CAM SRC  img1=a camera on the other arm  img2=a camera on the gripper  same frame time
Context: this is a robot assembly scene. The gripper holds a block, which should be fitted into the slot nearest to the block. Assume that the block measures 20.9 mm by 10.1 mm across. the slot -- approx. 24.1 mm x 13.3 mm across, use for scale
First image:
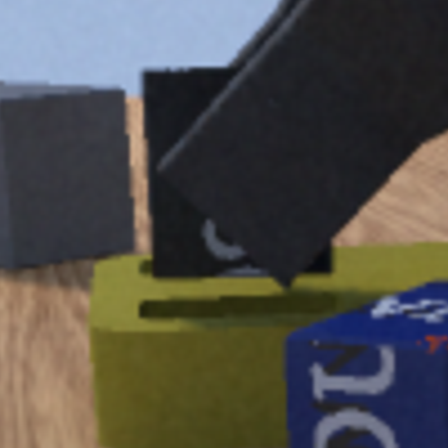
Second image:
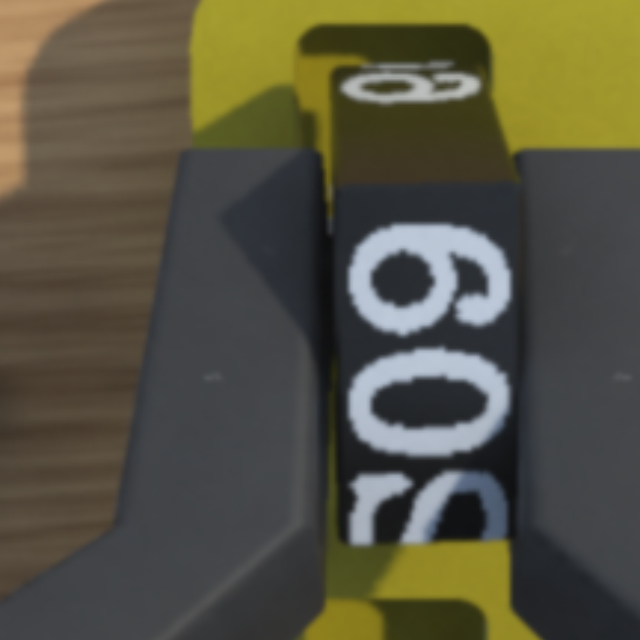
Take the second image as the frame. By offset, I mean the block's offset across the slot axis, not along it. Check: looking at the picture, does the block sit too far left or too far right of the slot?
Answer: Too far right
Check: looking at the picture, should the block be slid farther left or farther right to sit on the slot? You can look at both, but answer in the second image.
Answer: Farther left
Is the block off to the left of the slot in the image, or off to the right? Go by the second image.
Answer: It's off to the right.
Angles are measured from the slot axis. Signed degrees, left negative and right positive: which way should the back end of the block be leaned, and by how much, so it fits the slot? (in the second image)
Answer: -3°
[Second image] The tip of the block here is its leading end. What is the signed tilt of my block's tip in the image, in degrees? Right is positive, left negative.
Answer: -3°
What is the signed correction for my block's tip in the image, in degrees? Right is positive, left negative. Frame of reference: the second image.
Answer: 3°
